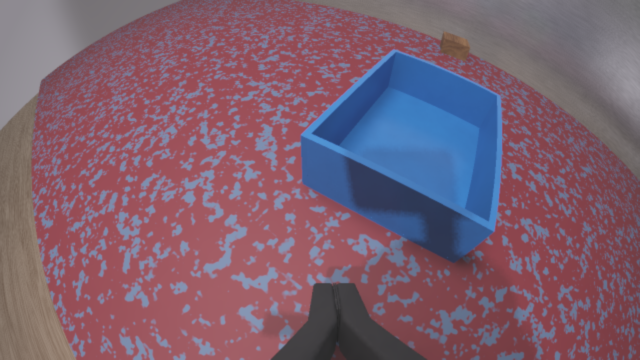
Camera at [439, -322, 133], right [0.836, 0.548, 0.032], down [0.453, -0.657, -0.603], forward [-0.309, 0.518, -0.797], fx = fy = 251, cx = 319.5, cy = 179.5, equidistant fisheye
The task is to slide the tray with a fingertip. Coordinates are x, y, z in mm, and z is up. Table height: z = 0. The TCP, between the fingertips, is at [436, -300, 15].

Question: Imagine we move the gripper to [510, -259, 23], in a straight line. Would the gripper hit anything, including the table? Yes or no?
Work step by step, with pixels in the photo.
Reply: Path of the gripper's tip: [333, 299] to [495, 289]
Height above the table: 15 mm to 23 mm
Nothing is in the way.
Answer: No

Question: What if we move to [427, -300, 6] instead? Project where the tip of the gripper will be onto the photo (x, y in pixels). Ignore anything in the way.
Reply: [316, 293]

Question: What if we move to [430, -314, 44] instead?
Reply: [304, 308]

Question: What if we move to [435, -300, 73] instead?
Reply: [348, 257]

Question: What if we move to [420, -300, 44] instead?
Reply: [302, 262]

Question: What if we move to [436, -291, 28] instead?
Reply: [347, 277]

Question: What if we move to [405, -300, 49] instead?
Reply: [267, 235]
